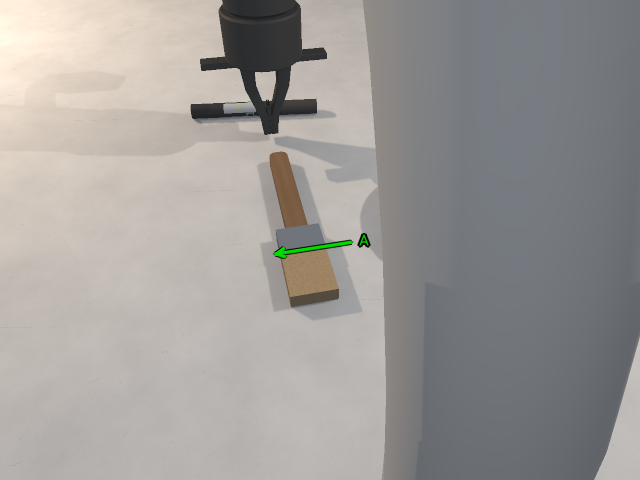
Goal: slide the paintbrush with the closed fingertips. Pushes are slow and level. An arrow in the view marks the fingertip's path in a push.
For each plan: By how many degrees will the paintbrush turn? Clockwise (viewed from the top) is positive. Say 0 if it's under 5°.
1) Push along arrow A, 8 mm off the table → 27
